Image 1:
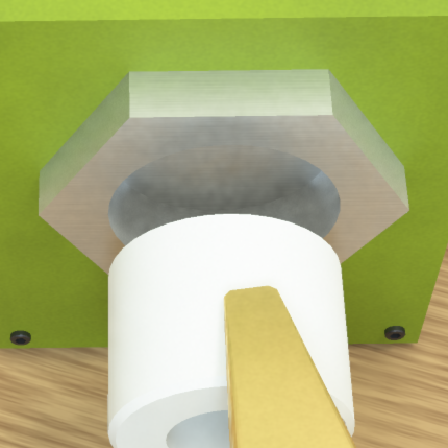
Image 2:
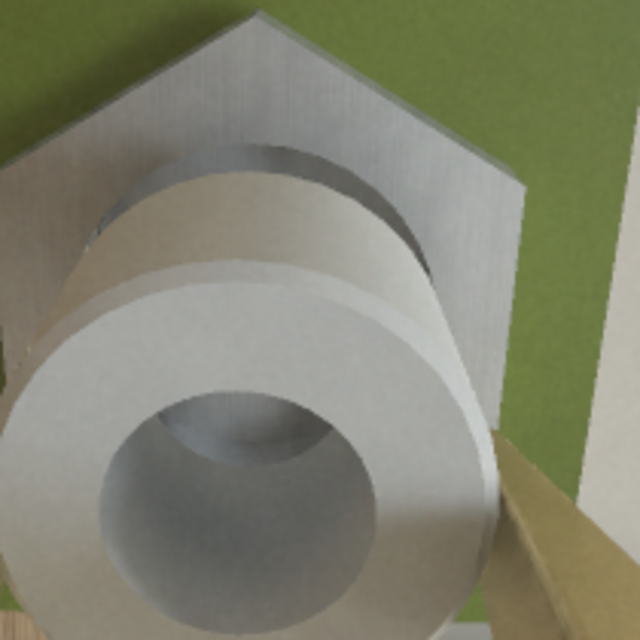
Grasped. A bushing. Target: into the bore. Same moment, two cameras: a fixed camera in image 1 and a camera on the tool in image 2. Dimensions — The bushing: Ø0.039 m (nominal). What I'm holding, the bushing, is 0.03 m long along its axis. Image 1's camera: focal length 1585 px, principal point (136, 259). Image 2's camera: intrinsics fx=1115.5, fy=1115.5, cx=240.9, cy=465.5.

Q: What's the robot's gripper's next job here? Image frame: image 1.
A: It's lined up and straight, so push it straight in.
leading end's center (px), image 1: (224, 278)
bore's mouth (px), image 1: (223, 212)
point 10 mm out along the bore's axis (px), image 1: (226, 262)
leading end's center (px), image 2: (248, 372)
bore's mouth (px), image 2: (252, 331)
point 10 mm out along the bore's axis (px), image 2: (249, 364)
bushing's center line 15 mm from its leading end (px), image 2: (243, 436)
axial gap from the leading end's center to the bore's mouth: 13.1 mm
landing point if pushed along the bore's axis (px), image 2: (252, 327)
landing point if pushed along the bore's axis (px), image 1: (221, 212)
